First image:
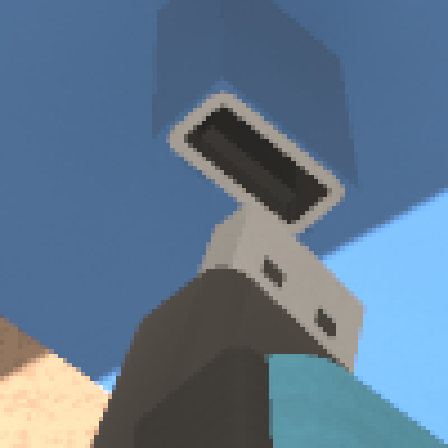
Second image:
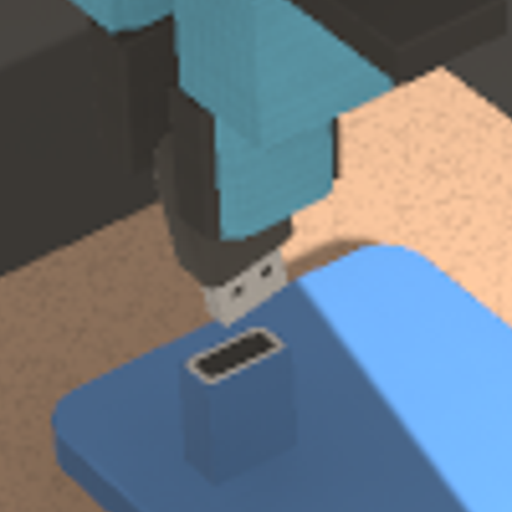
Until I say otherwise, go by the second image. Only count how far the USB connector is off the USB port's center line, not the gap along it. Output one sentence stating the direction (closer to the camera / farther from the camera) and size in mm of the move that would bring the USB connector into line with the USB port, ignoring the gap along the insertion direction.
Move it 2 mm closer to the camera.
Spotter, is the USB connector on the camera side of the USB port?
No
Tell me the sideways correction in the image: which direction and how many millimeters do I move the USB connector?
Left, 3 mm
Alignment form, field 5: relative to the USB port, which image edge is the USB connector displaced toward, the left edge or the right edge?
Right edge
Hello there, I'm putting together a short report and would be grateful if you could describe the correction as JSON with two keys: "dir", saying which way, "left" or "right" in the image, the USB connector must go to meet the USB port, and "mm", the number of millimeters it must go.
{"dir": "left", "mm": 3}
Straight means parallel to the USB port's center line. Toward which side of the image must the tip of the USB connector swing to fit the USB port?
Left
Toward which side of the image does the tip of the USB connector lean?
Right
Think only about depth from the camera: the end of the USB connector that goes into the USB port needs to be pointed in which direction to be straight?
Toward the camera
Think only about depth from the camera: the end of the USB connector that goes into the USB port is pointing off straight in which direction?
Away from the camera
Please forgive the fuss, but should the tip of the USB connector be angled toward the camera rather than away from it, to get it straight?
Yes
